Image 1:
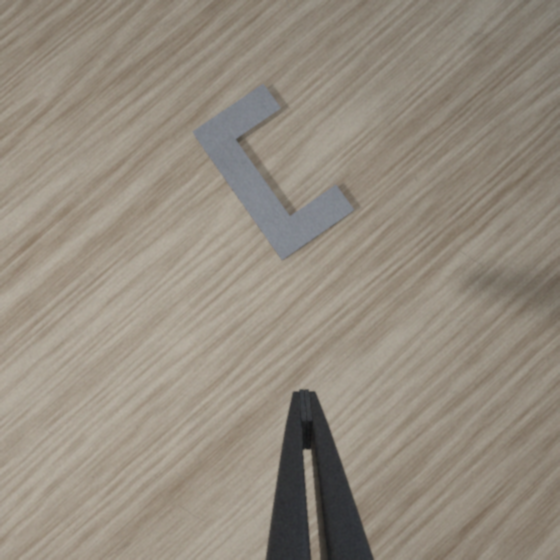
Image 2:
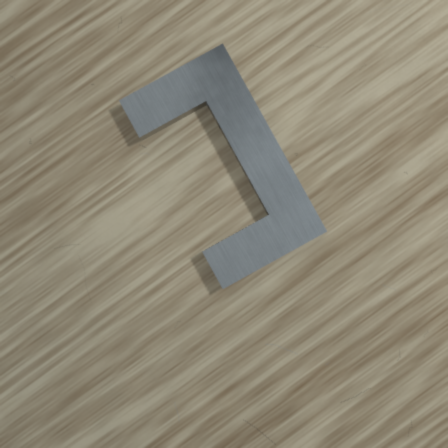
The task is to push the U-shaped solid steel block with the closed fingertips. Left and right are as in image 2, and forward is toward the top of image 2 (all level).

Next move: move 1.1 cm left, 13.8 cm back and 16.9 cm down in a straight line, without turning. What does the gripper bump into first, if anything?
The U-shaped solid steel block
